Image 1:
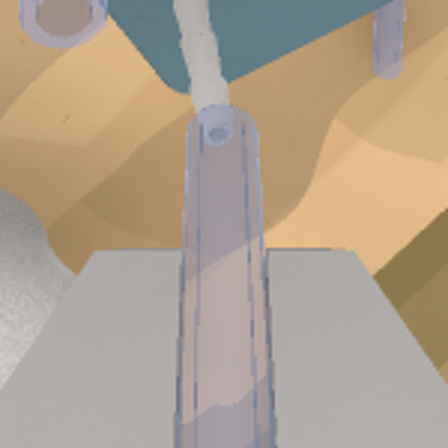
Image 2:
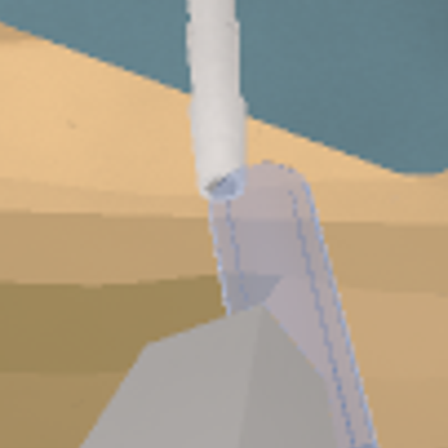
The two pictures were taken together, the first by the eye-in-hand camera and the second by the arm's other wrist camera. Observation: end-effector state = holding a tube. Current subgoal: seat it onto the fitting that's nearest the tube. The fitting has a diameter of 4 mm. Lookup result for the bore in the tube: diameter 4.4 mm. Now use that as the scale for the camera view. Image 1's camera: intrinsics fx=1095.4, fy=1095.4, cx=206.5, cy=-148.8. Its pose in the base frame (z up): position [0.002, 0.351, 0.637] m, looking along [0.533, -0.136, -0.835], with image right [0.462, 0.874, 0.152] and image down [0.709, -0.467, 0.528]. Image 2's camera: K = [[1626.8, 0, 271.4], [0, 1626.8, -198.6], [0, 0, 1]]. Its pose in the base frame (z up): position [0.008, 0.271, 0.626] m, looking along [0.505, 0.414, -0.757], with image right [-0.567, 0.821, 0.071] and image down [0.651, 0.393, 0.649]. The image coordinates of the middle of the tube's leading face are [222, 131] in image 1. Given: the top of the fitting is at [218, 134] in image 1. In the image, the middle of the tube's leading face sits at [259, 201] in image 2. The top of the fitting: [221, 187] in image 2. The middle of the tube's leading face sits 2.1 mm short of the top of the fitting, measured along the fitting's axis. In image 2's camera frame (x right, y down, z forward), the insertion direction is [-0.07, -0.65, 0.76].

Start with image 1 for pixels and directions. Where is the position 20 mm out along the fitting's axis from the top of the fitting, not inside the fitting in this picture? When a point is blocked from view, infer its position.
[256, 308]

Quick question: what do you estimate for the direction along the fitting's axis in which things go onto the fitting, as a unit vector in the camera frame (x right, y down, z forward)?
[-0.15, -0.53, 0.84]

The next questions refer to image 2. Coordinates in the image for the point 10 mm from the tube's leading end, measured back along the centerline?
[284, 313]

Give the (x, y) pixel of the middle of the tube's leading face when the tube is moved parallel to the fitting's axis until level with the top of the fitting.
[257, 174]

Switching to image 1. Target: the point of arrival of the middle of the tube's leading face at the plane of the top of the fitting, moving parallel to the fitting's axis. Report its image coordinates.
[218, 115]

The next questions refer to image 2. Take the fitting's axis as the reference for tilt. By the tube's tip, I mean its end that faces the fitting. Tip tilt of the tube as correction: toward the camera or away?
As correction, the tip should be tilted 13° toward the camera.

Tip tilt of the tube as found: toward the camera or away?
As found, the tip is tilted 13° away from the camera.

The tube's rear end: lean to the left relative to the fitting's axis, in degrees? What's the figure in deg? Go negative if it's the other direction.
-5

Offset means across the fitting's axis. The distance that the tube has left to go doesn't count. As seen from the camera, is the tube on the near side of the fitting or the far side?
near

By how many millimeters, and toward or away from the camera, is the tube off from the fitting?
1.2 mm toward the camera.

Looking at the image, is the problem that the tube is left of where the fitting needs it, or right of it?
It's right of it.

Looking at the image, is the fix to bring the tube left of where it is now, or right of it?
The fix is to bring it left.

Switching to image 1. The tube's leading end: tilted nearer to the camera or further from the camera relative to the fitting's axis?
Further

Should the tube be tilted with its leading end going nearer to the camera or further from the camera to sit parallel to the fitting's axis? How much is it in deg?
Nearer, 12°

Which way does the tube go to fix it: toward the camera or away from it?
Away from the camera, 2.7 mm.

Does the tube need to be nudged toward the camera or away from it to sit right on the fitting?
Away from it
